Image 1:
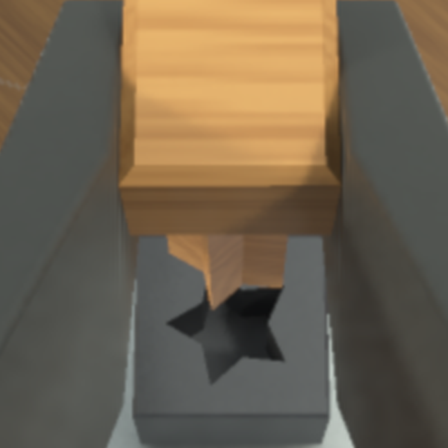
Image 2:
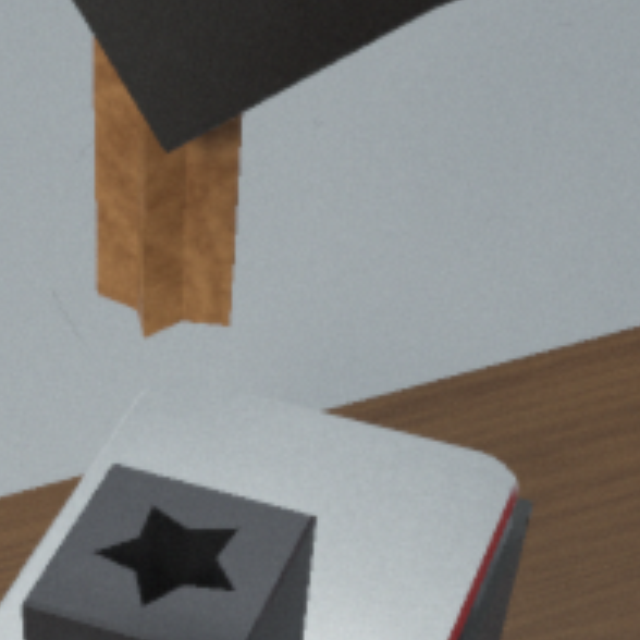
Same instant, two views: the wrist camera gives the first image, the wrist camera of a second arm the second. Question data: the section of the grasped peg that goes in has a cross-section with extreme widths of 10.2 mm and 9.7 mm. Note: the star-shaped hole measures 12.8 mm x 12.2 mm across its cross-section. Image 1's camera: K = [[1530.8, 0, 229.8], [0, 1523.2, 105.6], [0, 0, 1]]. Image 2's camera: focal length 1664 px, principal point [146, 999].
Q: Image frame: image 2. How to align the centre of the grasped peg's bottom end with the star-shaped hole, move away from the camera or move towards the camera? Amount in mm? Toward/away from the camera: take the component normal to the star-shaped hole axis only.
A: 0.2 mm towards
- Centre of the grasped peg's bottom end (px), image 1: [231, 252]
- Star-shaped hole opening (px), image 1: [231, 323]
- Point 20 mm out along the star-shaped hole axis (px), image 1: [231, 269]
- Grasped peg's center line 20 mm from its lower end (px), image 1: [230, 178]
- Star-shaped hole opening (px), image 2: [172, 556]
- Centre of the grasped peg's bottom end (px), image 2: [171, 297]
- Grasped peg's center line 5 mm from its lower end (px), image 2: [173, 231]
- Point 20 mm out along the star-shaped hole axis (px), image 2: [177, 342]
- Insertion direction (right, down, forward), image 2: [-0.01, 0.57, 0.82]
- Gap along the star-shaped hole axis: 23.5 mm
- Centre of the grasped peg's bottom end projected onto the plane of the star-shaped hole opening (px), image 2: [166, 554]
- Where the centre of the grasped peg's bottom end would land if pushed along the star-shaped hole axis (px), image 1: [231, 318]
